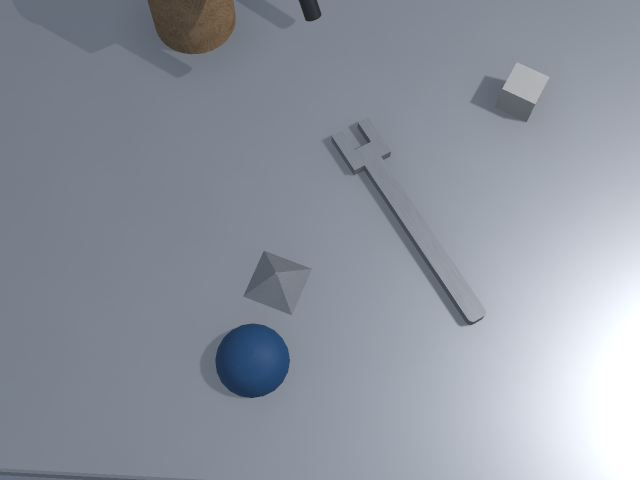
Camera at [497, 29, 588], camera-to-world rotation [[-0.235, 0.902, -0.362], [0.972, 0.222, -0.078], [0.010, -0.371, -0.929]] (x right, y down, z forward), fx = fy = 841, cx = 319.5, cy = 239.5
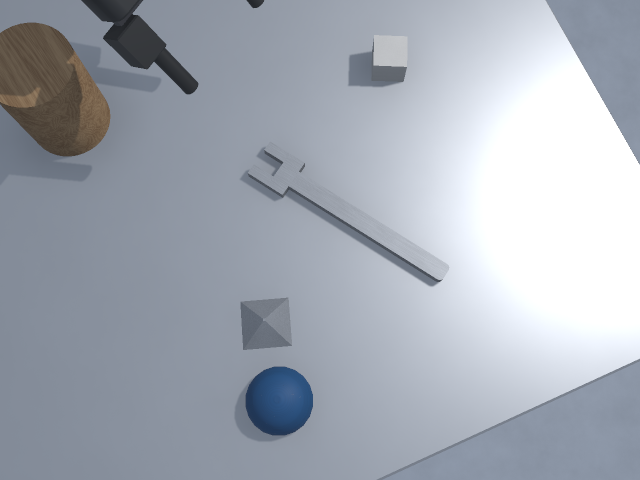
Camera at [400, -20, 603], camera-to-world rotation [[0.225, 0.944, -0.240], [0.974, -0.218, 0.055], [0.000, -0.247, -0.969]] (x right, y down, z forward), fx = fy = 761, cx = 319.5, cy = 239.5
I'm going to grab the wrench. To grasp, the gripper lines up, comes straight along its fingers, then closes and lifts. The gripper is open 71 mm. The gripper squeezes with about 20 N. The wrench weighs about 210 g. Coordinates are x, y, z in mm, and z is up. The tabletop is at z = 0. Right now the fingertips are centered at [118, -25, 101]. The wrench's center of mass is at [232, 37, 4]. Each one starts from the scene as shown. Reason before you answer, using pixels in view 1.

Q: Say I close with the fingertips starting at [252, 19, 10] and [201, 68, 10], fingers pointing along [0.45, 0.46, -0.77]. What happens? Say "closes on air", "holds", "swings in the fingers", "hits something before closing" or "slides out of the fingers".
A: Open fingertips: [376, 228] and [453, 182]
Their height above the table: 10 mm
Way in: clear.
The fingers overlap it by 3 mm from their tips.
They meet a corner or a slope.
That's too steep for friction to hold.
Answer: slides out of the fingers

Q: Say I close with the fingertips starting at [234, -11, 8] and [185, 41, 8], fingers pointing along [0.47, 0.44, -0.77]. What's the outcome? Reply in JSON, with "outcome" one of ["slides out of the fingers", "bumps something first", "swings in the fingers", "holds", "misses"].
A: Open fingertips: [343, 198] and [422, 157]
Their height above the table: 8 mm
Way in: clear.
The fingers overlap it by 6 mm from their tips.
Width at the pads: 14 mm
Once gripped, the pads press on it about 15° from head-on.
Weight: about 210 g
Center of mass: [405, 211]
The pads can hold that.
Answer: {"outcome": "holds"}
